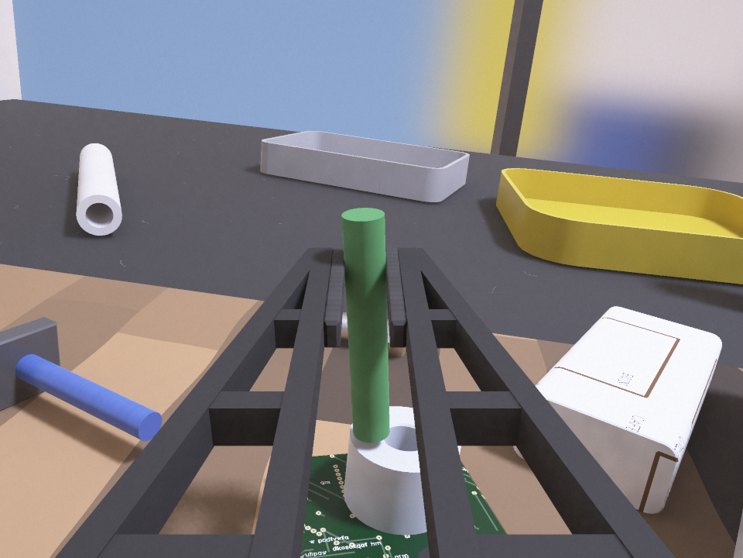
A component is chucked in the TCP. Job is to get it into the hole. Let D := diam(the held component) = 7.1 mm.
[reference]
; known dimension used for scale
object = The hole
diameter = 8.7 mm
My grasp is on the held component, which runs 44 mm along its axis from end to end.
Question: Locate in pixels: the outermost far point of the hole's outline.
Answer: (406, 424)

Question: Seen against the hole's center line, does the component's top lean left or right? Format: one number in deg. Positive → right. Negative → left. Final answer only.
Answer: -6.9

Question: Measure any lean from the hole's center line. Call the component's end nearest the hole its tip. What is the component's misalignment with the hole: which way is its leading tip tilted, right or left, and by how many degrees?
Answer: Right, 6.9 degrees

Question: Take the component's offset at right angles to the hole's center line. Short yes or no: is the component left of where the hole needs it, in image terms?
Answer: Yes

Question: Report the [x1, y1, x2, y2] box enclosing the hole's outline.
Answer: [383, 424, 426, 450]

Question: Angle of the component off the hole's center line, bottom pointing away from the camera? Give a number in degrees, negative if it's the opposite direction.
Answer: +4.4

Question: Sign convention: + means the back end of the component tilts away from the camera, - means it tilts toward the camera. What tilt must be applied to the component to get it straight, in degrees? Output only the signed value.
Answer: +4.4

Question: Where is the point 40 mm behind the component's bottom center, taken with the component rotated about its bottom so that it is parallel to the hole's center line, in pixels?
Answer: (393, 231)

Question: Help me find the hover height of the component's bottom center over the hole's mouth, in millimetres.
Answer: 2.2 mm

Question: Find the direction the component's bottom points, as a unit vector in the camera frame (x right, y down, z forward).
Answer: [0.04, 0.91, 0.41]

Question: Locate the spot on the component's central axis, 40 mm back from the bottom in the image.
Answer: (363, 235)

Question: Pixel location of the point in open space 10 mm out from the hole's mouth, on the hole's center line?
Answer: (411, 392)

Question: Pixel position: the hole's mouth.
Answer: (405, 436)

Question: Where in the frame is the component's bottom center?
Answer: (371, 431)

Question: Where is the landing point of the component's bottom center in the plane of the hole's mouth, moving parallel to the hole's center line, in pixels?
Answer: (370, 440)

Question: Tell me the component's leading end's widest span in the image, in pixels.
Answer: 37 px

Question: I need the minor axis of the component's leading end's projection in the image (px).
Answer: 23 px

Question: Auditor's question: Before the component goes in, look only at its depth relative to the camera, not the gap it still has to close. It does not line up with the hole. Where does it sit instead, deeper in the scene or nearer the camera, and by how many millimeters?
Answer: Nearer the camera, 3.0 mm

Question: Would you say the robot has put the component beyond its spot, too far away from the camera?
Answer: No
